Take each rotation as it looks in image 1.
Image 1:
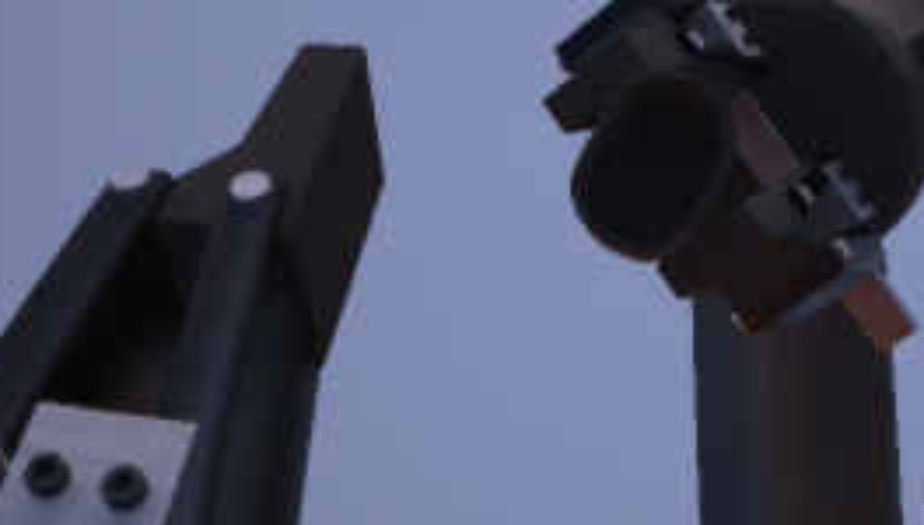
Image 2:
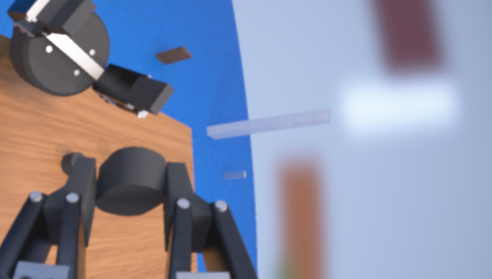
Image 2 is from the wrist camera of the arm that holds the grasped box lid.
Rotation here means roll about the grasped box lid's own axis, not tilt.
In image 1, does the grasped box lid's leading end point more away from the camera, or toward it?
toward

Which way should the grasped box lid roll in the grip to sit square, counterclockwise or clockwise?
clockwise
